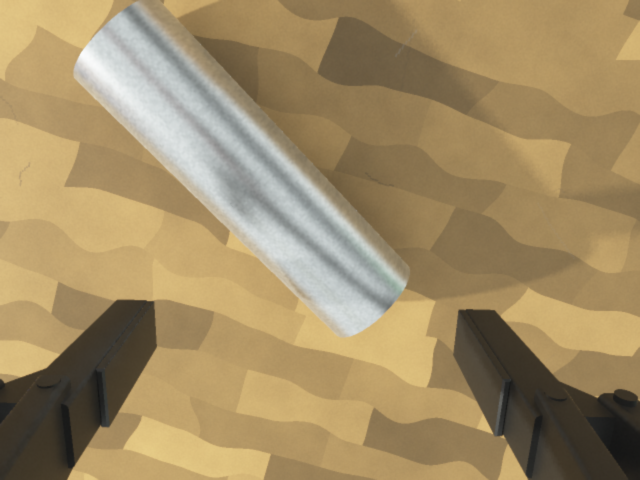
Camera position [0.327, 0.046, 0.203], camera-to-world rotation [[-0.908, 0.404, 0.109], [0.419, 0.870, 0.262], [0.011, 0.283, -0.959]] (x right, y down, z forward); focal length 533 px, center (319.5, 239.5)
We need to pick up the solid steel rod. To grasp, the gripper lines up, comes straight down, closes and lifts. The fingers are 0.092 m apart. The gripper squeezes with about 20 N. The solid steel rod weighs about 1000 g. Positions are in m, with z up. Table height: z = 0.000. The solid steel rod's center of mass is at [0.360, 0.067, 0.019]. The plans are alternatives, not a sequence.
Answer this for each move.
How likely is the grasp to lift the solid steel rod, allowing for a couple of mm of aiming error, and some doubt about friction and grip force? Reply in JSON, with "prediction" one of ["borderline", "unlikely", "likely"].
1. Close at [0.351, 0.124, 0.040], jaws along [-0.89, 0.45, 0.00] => {"prediction": "unlikely"}
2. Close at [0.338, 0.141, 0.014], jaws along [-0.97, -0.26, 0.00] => {"prediction": "unlikely"}
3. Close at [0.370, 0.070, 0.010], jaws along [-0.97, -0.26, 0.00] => {"prediction": "likely"}
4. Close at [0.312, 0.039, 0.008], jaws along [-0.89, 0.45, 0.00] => {"prediction": "unlikely"}
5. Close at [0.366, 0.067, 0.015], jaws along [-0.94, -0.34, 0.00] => {"prediction": "likely"}
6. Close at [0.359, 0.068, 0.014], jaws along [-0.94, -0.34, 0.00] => {"prediction": "likely"}
